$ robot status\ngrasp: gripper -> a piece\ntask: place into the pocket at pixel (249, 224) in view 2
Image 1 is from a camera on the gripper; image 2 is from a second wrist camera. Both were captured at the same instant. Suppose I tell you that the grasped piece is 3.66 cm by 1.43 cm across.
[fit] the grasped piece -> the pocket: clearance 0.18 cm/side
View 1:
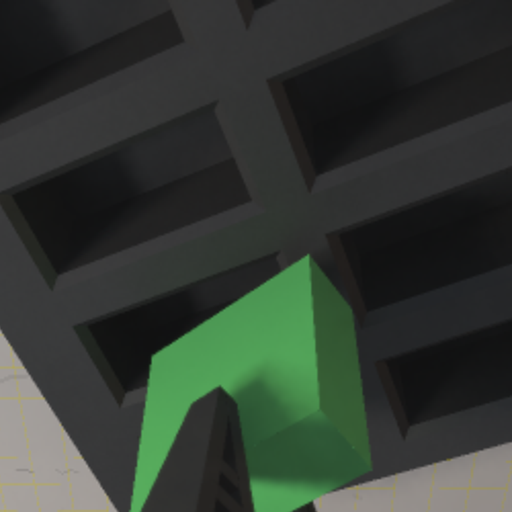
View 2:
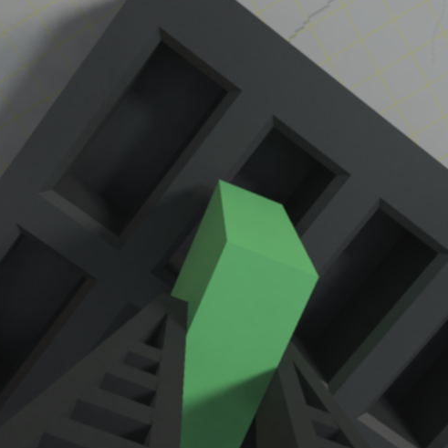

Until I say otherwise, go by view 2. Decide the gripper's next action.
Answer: Twist the piece 14.8 deg clockwise, as seen from its rear end. Shift the piece 8.5 mm to the right and 7.3 mm nearer to the camera. Then slide it straight in.
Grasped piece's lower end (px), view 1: [249, 333]
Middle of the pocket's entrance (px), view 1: [196, 334]
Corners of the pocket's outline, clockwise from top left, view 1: [85, 331], [275, 262], [307, 337], [124, 398]
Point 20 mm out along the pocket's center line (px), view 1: [190, 394]
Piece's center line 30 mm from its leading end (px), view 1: [248, 430]
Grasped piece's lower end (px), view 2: [217, 269]
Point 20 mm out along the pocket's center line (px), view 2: [256, 251]
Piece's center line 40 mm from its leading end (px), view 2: [223, 351]
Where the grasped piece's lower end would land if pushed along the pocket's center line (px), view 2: [216, 261]
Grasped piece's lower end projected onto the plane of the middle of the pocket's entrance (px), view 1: [249, 318]
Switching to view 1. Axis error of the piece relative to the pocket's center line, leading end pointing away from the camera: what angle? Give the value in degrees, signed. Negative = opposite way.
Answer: 0.0
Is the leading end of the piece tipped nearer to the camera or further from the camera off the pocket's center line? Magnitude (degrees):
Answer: 0.0 deg
